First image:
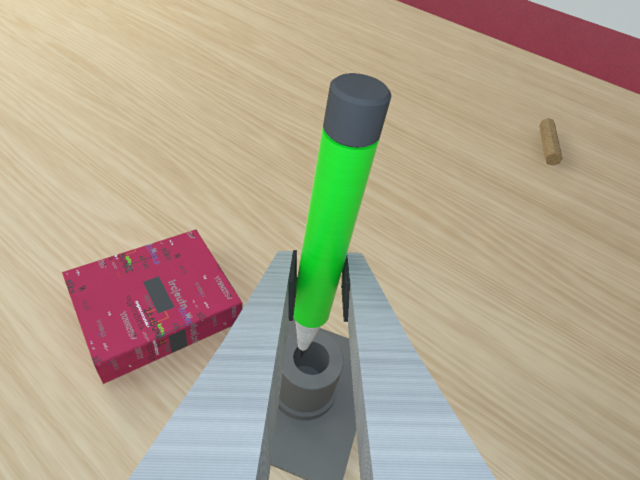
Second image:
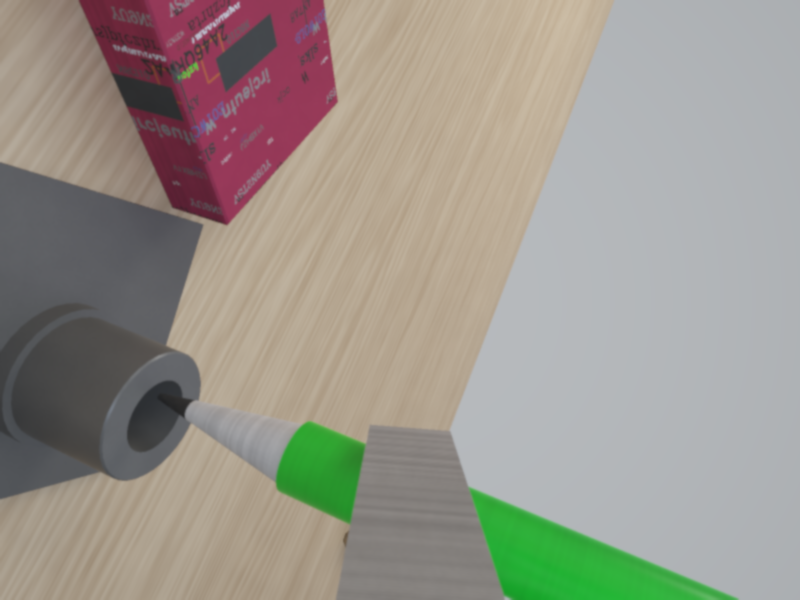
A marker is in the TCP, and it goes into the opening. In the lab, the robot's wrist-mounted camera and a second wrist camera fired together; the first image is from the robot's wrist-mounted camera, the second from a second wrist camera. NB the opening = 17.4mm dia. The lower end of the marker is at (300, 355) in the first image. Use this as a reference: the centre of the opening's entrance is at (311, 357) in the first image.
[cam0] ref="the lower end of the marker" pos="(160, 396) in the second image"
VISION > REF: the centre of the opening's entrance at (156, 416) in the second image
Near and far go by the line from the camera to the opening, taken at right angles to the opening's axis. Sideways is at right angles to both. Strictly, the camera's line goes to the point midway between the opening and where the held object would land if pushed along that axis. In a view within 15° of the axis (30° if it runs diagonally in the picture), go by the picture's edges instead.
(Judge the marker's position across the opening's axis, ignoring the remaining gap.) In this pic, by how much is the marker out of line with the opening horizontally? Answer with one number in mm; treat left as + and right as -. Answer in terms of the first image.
+5.1 mm
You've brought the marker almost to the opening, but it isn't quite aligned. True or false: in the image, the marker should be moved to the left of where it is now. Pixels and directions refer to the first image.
False
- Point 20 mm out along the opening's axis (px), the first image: (317, 335)
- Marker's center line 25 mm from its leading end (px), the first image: (307, 326)
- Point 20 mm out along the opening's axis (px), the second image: (227, 448)
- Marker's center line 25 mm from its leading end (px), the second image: (251, 436)
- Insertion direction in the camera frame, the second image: [-0.91, -0.30, 0.29]
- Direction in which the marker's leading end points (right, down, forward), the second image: [-0.91, -0.30, 0.29]
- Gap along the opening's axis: 0.2 mm
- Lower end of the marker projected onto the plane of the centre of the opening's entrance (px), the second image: (159, 396)
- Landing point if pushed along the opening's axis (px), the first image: (300, 355)
